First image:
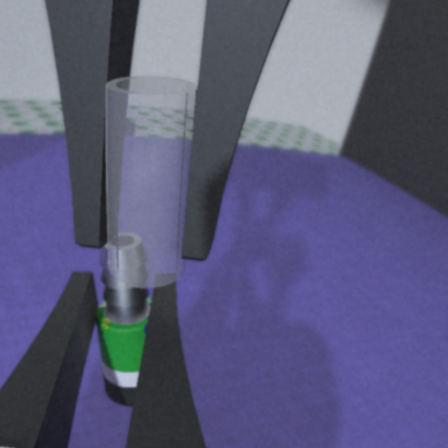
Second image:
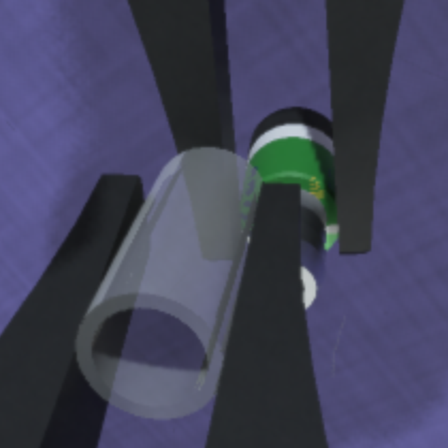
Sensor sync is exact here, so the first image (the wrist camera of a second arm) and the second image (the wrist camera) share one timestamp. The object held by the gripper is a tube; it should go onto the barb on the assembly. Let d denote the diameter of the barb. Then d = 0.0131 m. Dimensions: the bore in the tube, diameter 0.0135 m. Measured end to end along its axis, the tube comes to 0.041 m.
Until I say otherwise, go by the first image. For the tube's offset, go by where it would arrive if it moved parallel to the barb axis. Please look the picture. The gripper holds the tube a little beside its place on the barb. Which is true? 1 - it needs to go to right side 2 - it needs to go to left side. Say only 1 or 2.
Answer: 2

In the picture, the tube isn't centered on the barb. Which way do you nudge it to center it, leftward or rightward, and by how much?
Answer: Leftward, 6 mm

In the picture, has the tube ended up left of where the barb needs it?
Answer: No

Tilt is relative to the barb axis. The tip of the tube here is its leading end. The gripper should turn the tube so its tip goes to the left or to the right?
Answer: So the tip goes to the right.

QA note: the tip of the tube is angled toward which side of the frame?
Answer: Left

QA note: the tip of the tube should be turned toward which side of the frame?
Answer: Right

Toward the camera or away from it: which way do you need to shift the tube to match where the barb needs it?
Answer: Away

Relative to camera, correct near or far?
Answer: Far

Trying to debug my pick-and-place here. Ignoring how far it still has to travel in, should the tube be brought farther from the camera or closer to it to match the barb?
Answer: Farther

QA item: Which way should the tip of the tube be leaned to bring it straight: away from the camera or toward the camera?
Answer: The tip should be leaned 4° toward the camera.

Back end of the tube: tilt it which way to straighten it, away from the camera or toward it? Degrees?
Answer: Away from the camera, 4°

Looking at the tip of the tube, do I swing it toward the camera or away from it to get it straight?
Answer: Toward
